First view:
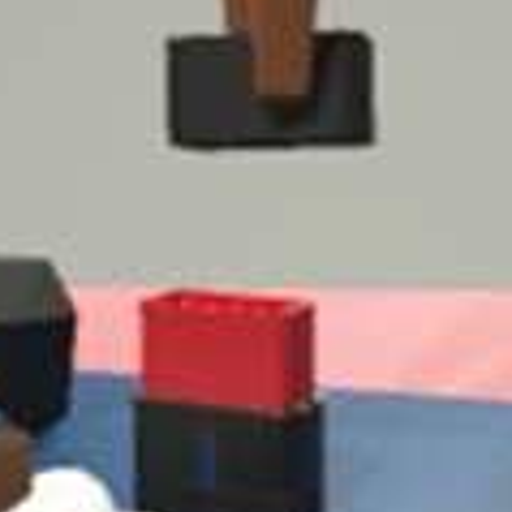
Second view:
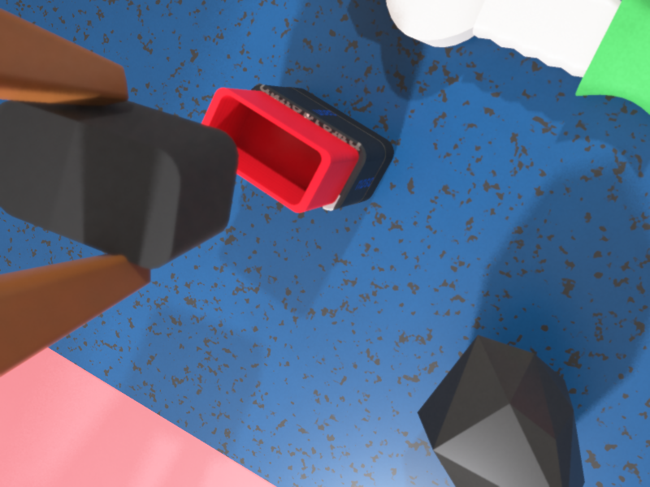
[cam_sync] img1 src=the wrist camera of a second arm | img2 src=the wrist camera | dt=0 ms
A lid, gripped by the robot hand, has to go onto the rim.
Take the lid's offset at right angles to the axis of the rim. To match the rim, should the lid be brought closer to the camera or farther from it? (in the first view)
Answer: Closer
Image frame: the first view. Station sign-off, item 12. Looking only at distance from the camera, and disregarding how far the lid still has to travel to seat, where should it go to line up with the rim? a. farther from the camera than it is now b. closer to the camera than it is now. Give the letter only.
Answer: b
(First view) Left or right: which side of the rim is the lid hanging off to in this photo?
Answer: right
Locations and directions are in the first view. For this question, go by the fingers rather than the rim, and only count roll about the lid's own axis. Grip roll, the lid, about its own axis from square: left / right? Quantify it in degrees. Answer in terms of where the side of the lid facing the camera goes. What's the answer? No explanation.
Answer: left, 23°
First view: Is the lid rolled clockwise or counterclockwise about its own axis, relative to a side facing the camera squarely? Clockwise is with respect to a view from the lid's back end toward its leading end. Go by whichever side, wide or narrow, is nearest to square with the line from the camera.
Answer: clockwise
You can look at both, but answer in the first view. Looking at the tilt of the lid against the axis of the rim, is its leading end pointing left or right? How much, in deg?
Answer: right, 1°
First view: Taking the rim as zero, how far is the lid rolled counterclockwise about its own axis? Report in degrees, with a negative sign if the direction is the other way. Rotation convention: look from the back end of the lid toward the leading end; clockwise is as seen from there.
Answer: 14
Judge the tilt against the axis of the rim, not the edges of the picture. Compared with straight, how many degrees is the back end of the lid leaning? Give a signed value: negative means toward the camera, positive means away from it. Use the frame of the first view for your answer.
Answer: +8°
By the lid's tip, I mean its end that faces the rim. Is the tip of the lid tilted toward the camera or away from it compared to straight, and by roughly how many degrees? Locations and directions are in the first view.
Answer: Toward the camera, 8°
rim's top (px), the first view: (227, 300)
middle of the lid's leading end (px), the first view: (273, 145)
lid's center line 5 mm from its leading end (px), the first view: (272, 121)
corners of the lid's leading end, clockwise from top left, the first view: (160, 144), (362, 138), (379, 147), (192, 152)
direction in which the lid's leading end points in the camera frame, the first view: [0.01, 1.00, 0.06]
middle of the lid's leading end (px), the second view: (148, 162)
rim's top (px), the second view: (260, 149)
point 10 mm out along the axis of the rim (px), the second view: (240, 151)
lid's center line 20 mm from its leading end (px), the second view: (86, 182)
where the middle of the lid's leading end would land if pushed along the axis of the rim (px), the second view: (225, 155)
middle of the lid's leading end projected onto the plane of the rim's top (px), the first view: (273, 298)
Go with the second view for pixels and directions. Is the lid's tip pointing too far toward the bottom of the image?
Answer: No
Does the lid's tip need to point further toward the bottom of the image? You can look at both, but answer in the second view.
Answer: Yes
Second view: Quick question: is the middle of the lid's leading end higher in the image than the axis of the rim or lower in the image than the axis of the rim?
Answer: lower
